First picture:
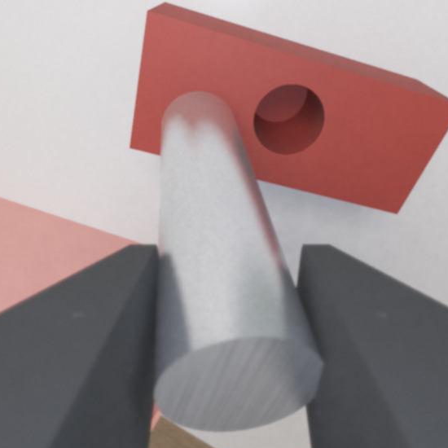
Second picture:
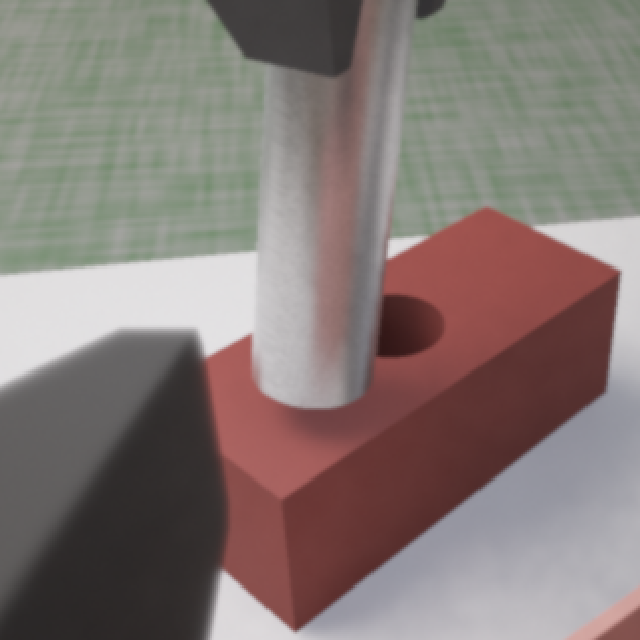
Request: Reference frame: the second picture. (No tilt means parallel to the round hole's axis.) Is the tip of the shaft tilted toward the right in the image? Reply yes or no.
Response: no

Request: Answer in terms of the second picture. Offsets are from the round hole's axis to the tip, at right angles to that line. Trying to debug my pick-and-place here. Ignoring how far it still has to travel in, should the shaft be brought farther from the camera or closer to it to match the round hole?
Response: Farther

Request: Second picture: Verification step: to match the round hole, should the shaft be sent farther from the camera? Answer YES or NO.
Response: YES

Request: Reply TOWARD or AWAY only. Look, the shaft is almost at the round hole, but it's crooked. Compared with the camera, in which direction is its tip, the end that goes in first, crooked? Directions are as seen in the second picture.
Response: TOWARD

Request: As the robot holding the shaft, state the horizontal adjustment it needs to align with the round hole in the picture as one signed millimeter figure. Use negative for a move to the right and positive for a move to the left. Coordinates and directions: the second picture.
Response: -18.2 mm

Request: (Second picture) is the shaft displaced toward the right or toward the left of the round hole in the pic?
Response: toward the left
